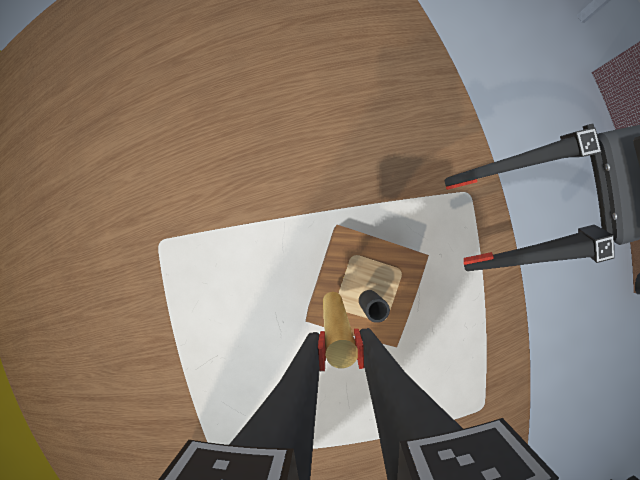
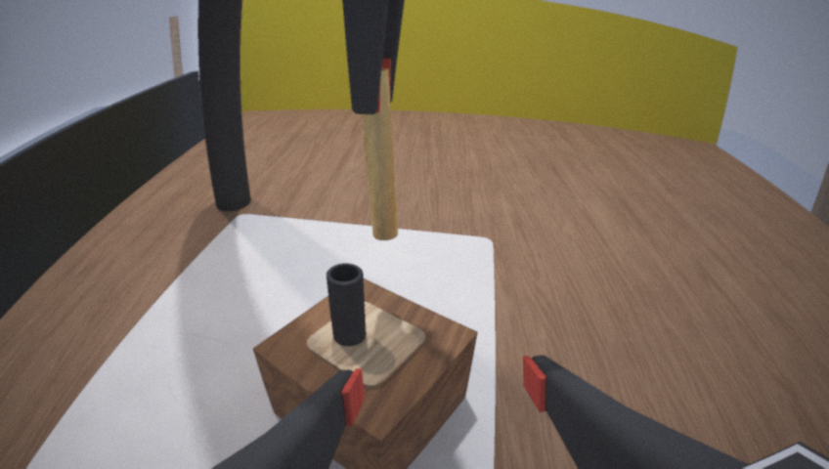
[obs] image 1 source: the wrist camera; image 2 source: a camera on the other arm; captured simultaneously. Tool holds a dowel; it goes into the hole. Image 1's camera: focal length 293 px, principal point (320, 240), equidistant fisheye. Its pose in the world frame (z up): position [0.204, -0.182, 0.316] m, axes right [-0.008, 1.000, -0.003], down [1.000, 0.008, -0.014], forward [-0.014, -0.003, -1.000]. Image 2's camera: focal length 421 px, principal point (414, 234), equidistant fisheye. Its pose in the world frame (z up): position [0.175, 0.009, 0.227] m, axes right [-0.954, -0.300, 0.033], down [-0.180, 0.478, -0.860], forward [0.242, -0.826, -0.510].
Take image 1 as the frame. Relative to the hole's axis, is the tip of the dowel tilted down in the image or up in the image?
up

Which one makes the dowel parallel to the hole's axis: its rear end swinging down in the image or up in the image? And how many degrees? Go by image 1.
up, 4°

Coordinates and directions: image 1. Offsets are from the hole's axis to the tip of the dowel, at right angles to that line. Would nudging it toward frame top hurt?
Yes

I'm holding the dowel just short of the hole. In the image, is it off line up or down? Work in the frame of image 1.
up
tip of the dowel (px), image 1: (332, 301)
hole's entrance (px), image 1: (377, 310)
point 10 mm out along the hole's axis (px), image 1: (380, 314)
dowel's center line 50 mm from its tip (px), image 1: (336, 325)
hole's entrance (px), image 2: (344, 273)
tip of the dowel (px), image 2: (385, 234)
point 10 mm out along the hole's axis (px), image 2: (343, 256)
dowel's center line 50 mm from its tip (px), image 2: (378, 145)
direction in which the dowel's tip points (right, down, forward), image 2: [0.04, 0.87, 0.50]
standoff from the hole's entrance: 5 mm
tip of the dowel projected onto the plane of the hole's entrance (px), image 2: (385, 242)
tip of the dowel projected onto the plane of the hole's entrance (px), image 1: (332, 299)

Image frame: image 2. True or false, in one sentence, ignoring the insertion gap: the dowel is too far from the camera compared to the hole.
True, it is too far from the camera.

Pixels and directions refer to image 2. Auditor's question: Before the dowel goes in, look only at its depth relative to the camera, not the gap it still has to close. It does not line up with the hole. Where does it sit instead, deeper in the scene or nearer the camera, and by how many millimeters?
Deeper in the scene, 27 mm
